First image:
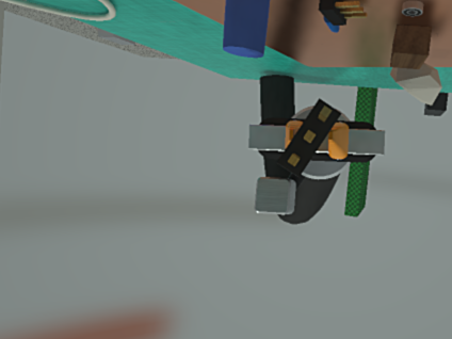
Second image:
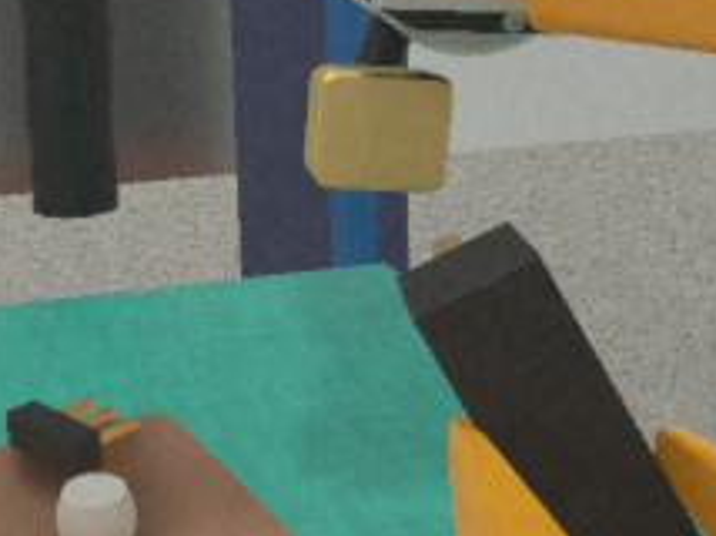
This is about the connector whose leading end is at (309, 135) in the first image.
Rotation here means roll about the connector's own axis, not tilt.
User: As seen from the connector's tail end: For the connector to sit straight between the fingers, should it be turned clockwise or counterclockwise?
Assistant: Clockwise

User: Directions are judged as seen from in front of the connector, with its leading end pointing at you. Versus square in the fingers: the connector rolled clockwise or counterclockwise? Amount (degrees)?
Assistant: Clockwise, 31°
